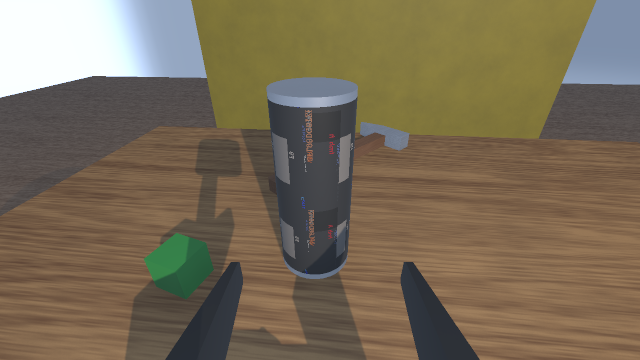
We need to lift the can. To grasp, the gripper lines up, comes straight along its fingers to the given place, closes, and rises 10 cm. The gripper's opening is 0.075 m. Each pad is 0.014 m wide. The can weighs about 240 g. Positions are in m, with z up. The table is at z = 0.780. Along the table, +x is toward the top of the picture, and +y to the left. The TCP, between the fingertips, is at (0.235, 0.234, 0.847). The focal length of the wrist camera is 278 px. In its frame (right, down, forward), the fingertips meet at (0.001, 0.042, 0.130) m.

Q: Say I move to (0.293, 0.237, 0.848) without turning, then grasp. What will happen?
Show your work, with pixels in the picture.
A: Open fingertips: (259, 198) and (375, 197)
Their height above the table: 0.068 m
Way in: clear.
The fingers overlap it by 0.007 m from their tips.
They meet a corner or a slope.
That's too steep for friction to hold.
Answer: It slips out as the fingers close.
